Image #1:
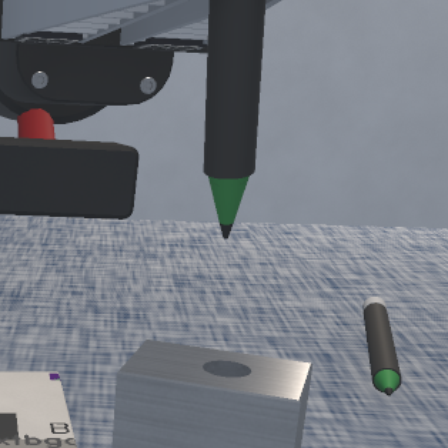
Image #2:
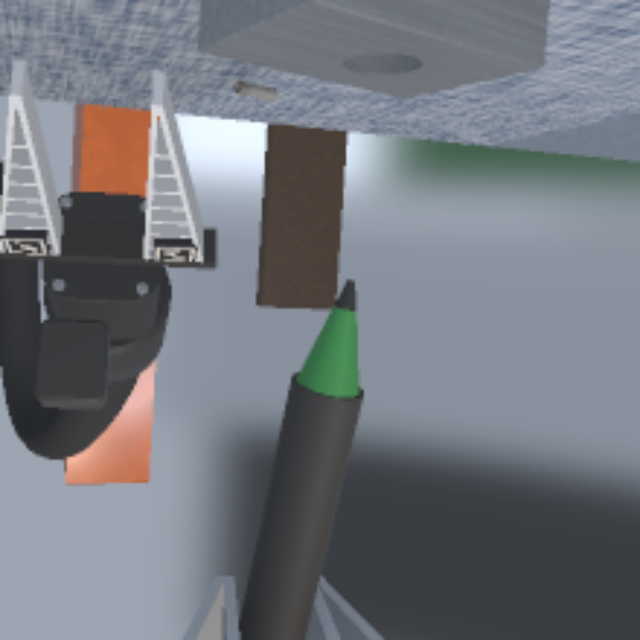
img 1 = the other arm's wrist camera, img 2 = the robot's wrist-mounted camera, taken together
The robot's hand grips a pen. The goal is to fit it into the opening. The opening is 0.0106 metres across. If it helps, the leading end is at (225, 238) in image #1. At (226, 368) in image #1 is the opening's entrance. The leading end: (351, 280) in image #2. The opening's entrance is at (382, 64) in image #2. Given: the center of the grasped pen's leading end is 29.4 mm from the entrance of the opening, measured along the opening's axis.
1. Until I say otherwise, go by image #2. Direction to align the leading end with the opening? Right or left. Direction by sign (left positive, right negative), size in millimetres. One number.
-2.0

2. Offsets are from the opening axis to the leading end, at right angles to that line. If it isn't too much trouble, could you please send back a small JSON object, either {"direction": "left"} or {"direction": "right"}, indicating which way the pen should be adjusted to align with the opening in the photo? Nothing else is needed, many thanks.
{"direction": "right"}

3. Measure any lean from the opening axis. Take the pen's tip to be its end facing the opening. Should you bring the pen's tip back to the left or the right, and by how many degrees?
The left, 9°

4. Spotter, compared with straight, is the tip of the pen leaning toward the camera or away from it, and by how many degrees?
Toward the camera, 8°

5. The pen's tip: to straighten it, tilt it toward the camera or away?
Away, by 8°.

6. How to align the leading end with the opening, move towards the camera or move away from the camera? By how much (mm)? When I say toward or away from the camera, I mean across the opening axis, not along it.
away, 2.6 mm

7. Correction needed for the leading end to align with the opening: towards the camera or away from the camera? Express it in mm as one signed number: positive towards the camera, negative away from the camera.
-2.6

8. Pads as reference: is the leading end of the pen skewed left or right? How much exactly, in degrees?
right, 10 deg

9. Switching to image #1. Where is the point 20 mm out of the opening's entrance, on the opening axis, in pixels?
(236, 282)

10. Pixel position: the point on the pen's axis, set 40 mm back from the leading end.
(235, 45)

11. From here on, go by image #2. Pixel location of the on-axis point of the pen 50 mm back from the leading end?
(278, 601)

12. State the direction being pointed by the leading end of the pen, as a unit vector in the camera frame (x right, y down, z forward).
[0.17, -0.96, -0.22]

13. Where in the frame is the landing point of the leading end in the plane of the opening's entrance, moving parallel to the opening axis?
(366, 59)

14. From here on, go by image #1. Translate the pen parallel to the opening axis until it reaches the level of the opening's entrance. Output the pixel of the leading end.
(212, 365)
